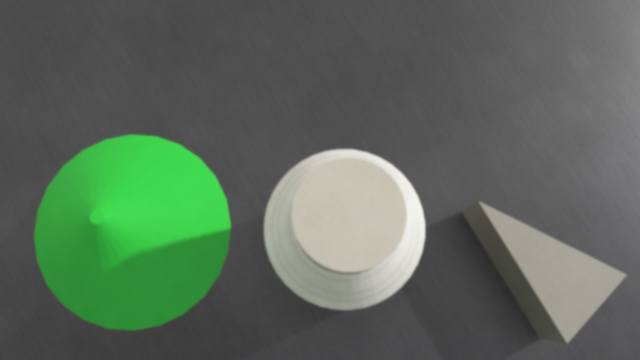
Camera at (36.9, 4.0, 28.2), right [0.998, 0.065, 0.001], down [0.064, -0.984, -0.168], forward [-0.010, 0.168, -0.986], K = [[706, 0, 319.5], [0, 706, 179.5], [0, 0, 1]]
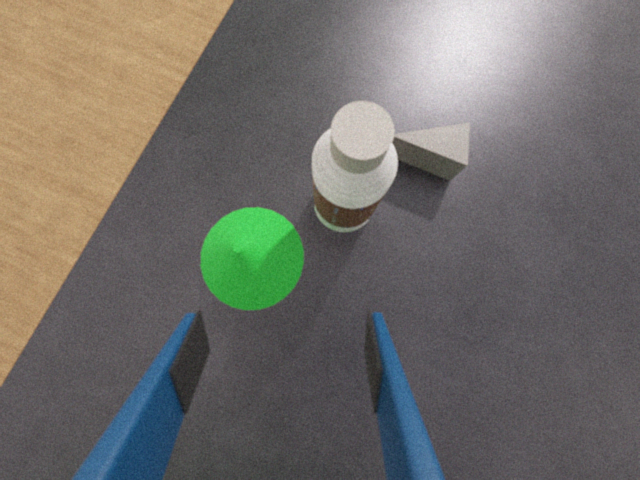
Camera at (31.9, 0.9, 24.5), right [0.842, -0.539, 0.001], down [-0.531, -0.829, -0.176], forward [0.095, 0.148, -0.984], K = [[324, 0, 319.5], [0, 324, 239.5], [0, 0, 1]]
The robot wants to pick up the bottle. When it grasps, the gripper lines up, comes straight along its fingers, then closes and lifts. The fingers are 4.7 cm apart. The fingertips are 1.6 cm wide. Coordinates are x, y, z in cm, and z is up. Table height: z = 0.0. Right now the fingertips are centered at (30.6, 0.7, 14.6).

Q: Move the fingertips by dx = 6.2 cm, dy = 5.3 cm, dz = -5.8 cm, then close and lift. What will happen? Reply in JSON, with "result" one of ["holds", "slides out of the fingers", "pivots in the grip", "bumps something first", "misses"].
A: {"result": "holds"}
